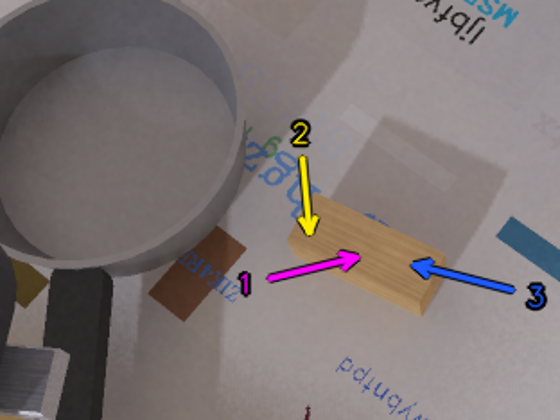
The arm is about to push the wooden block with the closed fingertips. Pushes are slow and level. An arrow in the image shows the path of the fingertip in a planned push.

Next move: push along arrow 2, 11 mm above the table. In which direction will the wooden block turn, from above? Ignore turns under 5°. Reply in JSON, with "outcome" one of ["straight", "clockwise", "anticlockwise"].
{"outcome": "anticlockwise"}

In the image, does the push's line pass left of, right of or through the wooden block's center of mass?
Left of it

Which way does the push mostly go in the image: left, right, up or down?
down

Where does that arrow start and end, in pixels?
From (302, 158) to (309, 232)
